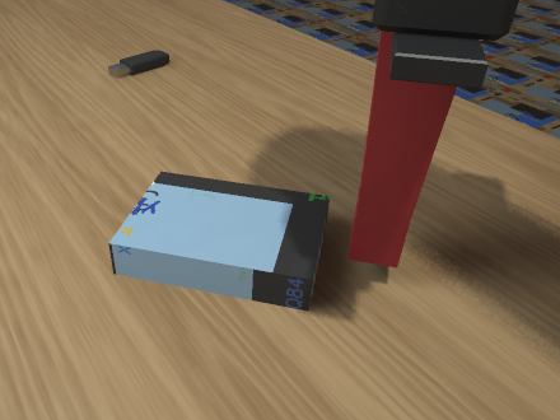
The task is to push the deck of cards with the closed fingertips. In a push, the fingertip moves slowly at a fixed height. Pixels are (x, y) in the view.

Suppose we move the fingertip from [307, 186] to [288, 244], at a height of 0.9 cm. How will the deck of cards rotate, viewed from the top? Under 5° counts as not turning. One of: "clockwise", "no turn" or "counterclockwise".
clockwise

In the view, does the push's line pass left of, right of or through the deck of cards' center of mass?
Right of it

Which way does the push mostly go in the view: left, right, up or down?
down
